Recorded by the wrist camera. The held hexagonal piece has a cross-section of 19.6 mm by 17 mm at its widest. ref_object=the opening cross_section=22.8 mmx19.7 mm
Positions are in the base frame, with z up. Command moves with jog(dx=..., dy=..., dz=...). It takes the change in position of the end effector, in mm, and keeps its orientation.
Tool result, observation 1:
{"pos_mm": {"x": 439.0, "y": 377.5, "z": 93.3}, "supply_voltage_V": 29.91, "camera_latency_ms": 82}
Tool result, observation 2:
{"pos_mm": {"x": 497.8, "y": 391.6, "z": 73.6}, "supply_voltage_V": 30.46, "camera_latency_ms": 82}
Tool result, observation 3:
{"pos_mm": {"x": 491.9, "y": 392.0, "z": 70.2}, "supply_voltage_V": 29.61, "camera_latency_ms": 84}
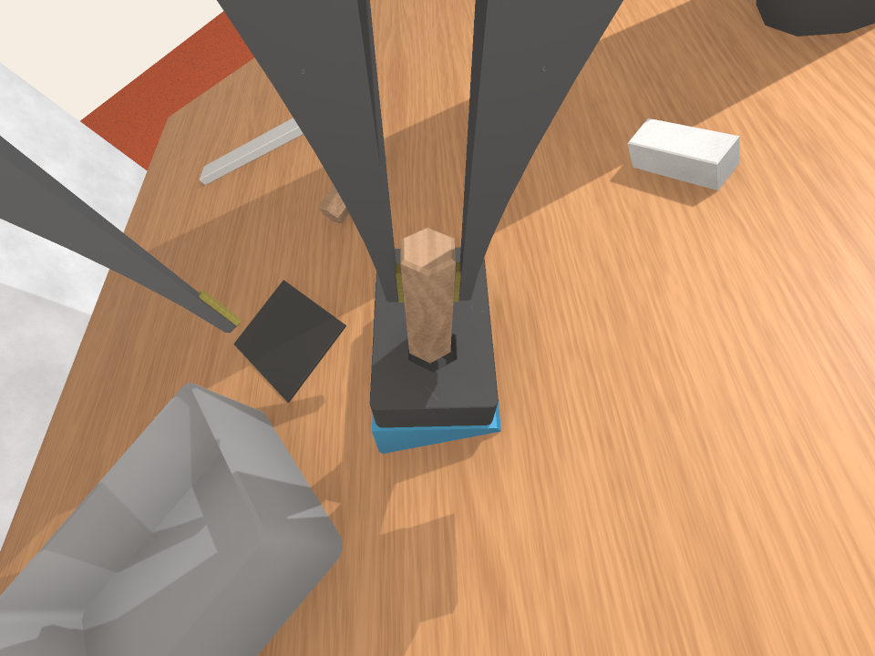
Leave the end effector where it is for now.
jog(dx=0.0, dy=0.0, dz=0.0)
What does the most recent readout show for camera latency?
84 ms
